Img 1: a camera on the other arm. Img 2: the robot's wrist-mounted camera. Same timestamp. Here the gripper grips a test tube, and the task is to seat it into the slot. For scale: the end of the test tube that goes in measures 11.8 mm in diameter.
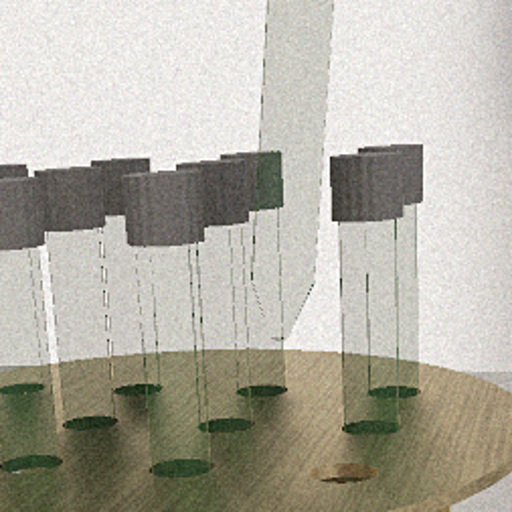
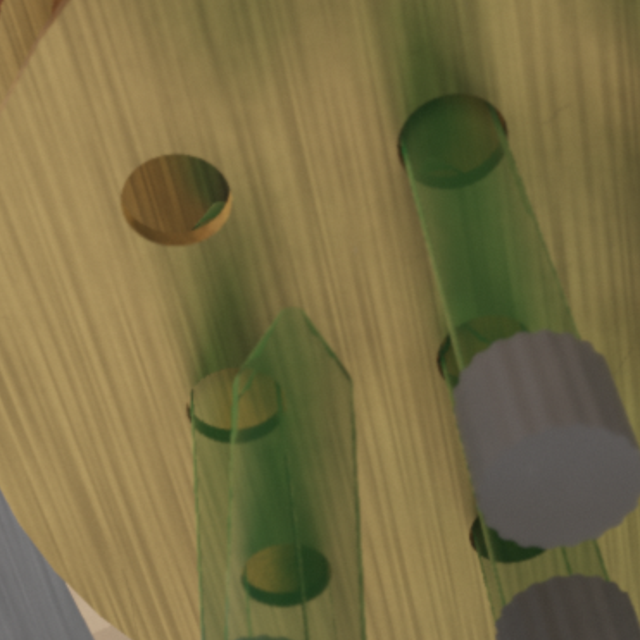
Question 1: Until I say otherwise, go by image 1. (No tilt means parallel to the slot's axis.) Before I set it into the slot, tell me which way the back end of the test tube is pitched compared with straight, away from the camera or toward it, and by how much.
Away from the camera by 3°
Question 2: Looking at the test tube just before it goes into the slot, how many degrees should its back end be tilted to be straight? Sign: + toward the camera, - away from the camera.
+3°
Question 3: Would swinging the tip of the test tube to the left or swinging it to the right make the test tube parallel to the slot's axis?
right
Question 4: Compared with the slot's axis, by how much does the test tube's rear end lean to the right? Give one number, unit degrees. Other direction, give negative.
6
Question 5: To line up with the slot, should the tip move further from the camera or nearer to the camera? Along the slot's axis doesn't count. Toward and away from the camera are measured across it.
nearer
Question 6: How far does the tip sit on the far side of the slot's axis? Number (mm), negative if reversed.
2.6
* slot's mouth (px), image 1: x=343, y=472
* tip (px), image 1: x=279, y=338
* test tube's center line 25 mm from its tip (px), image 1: x=287, y=202
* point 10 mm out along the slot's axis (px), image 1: x=342, y=422
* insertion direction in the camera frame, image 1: [0.06, 0.96, 0.29]
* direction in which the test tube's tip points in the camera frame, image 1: [-0.05, 0.97, 0.24]
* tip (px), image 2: x=292, y=317
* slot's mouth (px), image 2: x=176, y=201
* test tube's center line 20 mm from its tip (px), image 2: x=293, y=463
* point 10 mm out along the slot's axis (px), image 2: x=178, y=250
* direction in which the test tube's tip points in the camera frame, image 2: [0.00, -0.66, 0.75]
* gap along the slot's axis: 25.8 mm
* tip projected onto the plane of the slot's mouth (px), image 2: x=274, y=181
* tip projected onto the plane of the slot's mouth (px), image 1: x=284, y=470
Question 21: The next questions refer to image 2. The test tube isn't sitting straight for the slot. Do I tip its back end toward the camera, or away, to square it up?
Toward
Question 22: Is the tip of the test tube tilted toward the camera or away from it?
toward
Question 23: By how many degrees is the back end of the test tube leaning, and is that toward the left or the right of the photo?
5°, toward the left.
